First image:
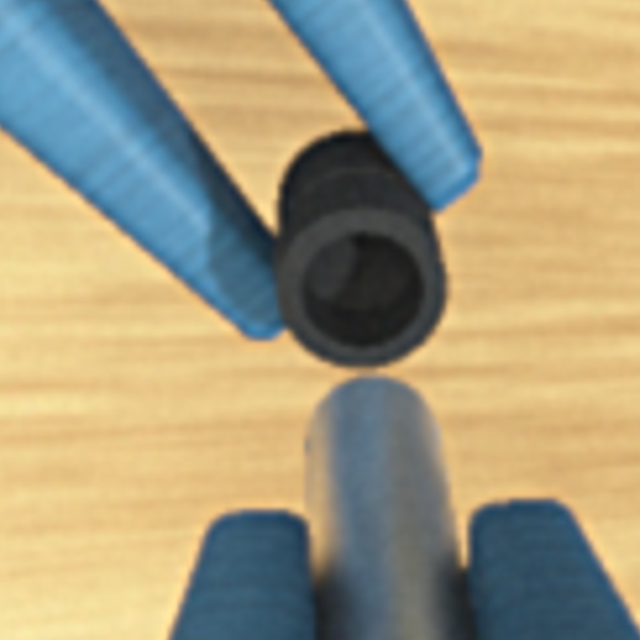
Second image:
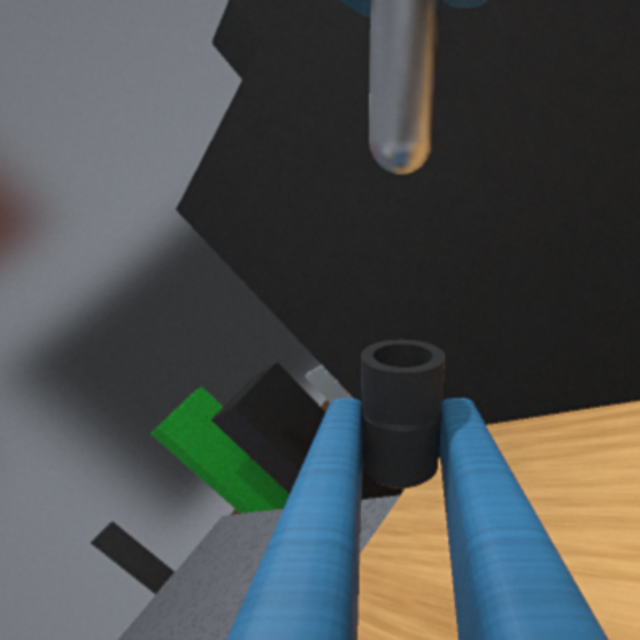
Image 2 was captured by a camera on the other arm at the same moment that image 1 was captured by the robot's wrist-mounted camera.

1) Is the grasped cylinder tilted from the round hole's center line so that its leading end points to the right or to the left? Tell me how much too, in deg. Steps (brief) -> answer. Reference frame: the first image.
Leading end at (369, 410)
20 mm back along its center line: (388, 572)
If it were straight, that would be at (385, 557)
The difference has a component of 1.4 px to the right
At about 17.13 px/mm, that's 1.4 / 17.13 = 0.1 mm
Its tail end leans asin(0.1 / 20) = 0° that way
So: 0°
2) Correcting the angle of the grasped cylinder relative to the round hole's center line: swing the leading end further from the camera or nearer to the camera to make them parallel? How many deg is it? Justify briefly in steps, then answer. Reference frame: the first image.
If it were straight, the grasped cylinder would be seen about 26° from end-on
It's seen about 28° from end-on
Its tail end leans 28 - 26 = 2° further from the camera, so its leading end points nearer to the camera
So: further, 2°
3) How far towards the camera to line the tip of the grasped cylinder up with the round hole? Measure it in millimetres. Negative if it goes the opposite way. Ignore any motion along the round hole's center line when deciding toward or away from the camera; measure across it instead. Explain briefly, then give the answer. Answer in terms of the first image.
The first image: leading end at (369, 410), round hole at (362, 291)
The second image: leading end at (400, 173), round hole at (402, 355)
Let g be the gap along the axis, d the offset away from the first image's camera, and s the offset to the right in the first image
s ≈ -0.5 mm
In the first image it looks 8.1 mm out along the axis: 0.37 g + 0.93 d = 8.1
In the second image it looks 25.8 mm out along the axis: 0.92 g + 0.34 d + 0.19 s = 25.8
Solving: g = 29.2 mm, d = -2.9 mm
So: -2.9
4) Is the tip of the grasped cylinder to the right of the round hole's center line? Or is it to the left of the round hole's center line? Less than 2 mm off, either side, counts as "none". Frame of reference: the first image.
none
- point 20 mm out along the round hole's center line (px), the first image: (374, 390)
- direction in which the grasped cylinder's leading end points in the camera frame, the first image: [-0.03, -0.52, 0.85]
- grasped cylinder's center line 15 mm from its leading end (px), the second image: (404, 49)
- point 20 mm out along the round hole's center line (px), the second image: (405, 235)
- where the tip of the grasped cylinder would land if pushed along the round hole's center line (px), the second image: (397, 361)
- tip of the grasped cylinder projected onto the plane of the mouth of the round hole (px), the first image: (353, 260)
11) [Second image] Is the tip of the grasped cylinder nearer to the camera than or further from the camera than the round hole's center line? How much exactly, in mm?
nearer, 2.7 mm
